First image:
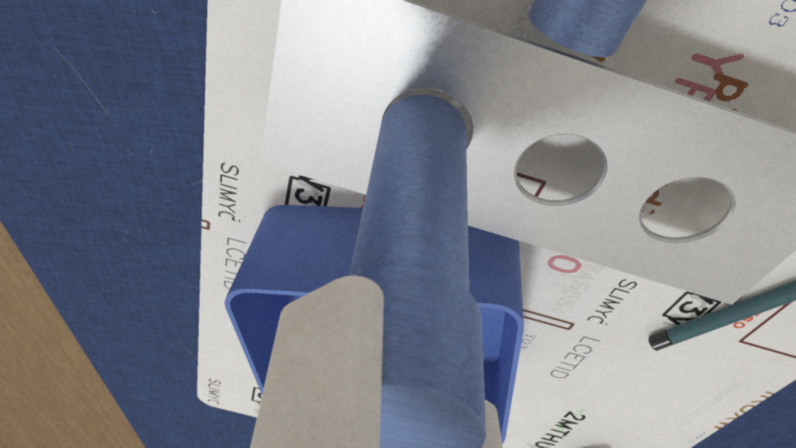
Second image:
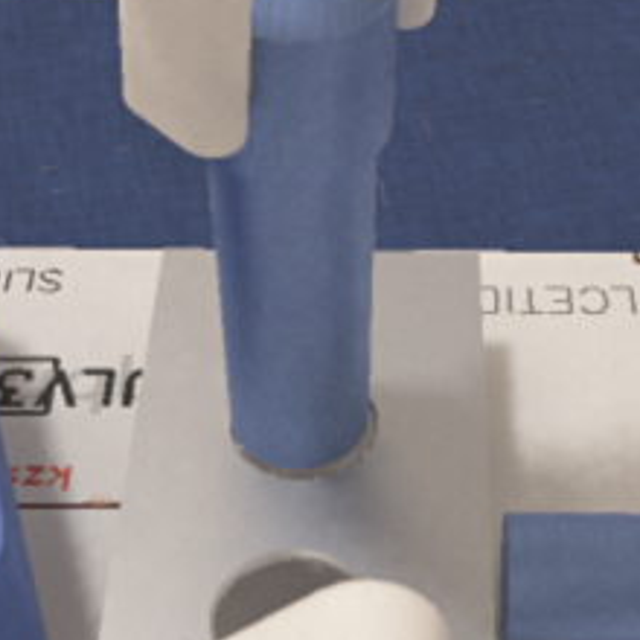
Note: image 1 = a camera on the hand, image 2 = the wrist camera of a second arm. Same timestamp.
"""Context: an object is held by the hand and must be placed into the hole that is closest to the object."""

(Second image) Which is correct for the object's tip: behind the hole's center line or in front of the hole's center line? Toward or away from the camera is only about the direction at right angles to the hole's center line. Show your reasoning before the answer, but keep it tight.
The second image: leading end at [299, 414], hole at [304, 423]
The first image: leading end at [422, 134], hole at [426, 129]
Let g be the gap along the axis, d the offset away from the second image's camera, and s the offset to the right in the second image
s ≈ -0.9 mm
In the second image it looks 2.0 mm out along the axis: 0.66 g + 0.75 d = 2.0
In the first image it looks -1.2 mm across the axis (right is positive): -1.0 d + 0.07 s = -1.2
Solving: g = 1.7 mm, d = 1.1 mm
So: behind
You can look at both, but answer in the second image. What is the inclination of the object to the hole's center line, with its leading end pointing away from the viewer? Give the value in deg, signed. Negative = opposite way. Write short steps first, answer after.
Leading end at [299, 414]
50 mm back along its center line: [295, 255]
If it were straight, that would be at [286, 249]
The difference has a component of 5.7 px toward the viewer
At about 3.38 px/mm, that's 5.7 / 3.38 = 1.7 mm
Its rear end leans asin(1.7 / 50) = 2° that way, so its leading end points away from the viewer
So: +2
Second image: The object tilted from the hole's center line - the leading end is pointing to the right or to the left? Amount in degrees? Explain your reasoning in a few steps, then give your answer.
Leading end at [299, 414]
50 mm back along its center line: [295, 255]
If it were straight, that would be at [286, 249]
The difference has a component of 7.9 px to the right
At about 5.03 px/mm, that's 7.9 / 5.03 = 1.6 mm
Its rear end leans asin(1.6 / 50) = 2° that way, so its leading end points to the left
So: 2° left
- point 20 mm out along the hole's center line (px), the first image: [421, 162]
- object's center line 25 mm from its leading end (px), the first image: [418, 174]
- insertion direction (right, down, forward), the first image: [0.12, -0.67, 0.73]
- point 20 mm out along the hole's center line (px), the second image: [299, 362]
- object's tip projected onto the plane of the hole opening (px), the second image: [300, 420]
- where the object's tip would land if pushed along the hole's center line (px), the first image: [423, 131]
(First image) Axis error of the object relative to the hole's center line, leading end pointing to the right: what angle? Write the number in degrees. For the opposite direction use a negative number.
-2
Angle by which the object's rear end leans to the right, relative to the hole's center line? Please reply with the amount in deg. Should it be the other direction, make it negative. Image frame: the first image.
+2
